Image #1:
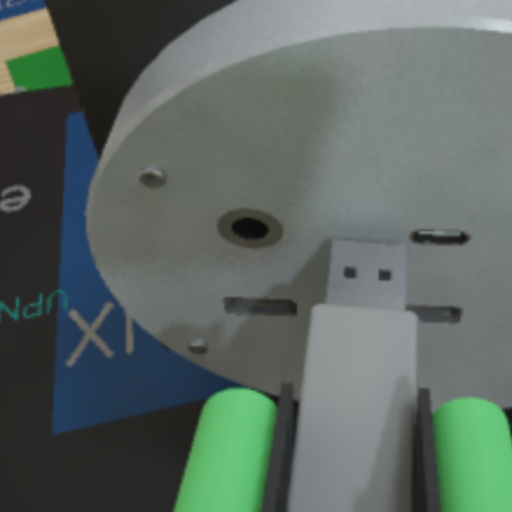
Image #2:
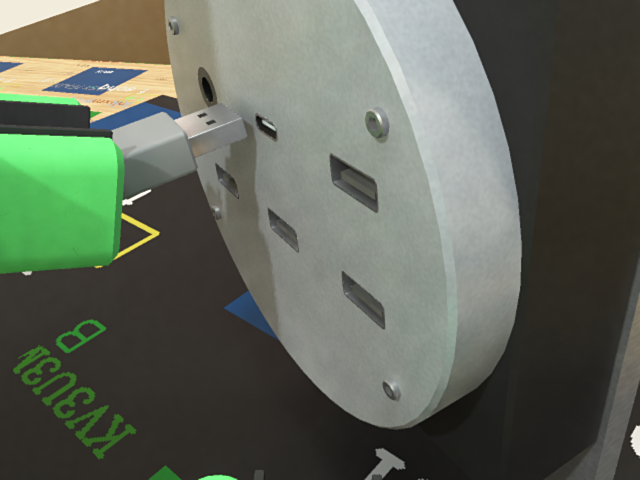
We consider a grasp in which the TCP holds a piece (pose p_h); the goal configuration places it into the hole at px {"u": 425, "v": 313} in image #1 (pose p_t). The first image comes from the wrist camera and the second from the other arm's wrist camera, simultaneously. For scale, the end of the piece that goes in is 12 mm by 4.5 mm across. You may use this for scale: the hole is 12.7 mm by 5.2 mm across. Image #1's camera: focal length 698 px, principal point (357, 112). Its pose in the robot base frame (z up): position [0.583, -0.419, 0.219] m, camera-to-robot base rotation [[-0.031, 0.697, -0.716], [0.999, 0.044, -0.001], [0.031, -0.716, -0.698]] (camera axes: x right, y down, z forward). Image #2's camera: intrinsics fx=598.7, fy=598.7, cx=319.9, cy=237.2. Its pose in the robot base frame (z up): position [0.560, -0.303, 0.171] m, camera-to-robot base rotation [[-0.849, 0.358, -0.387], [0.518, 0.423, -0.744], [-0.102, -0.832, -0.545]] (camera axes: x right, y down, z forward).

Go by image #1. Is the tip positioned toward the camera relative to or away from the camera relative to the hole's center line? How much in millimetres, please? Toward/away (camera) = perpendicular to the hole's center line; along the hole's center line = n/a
toward, 23.7 mm

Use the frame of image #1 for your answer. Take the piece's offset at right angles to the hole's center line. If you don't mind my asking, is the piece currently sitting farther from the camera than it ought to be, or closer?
closer

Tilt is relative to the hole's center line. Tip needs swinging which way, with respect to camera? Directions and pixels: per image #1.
Away from the camera.

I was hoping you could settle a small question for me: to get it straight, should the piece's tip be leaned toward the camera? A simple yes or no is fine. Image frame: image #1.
No

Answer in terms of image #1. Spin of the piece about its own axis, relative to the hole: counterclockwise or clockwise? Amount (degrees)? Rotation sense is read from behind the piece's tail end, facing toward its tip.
counterclockwise, 1°

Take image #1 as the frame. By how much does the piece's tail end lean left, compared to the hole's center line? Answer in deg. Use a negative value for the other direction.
3

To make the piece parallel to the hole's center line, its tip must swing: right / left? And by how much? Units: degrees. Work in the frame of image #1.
left, 3°

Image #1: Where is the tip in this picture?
(369, 248)

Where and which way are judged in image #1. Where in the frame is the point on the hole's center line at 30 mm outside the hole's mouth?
(432, 489)

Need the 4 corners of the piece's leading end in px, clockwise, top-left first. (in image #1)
(332, 238), (408, 244), (406, 258), (332, 252)

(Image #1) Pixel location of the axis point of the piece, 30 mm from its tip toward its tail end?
(354, 448)

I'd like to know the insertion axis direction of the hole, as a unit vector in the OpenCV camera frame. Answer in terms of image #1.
[0.03, -0.70, 0.72]

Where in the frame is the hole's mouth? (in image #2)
(282, 229)

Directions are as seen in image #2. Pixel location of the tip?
(234, 119)

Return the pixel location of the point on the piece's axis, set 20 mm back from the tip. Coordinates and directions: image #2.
(144, 153)

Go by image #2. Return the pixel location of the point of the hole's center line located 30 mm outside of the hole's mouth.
(151, 282)

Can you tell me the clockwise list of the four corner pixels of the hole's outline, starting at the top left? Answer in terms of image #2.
(267, 207), (295, 231), (298, 252), (271, 227)

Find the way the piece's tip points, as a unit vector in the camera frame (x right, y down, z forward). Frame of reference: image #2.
[0.86, -0.41, 0.31]

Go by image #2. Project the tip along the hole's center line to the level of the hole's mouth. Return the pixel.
(243, 116)

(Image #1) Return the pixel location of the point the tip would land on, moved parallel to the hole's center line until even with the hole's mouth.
(369, 238)
